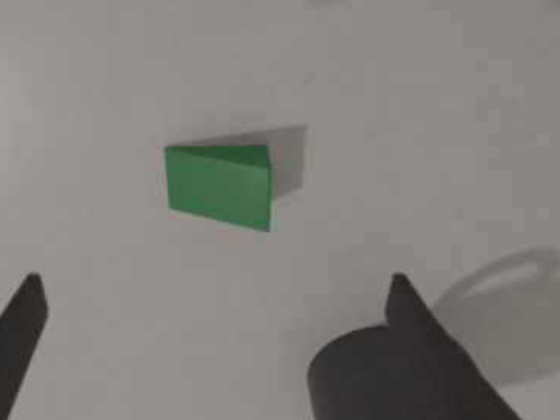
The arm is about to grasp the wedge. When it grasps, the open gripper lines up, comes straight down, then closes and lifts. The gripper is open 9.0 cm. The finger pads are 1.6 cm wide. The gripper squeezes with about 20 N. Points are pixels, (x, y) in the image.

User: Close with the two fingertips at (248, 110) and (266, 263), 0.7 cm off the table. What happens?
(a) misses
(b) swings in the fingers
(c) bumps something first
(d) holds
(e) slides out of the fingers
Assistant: d
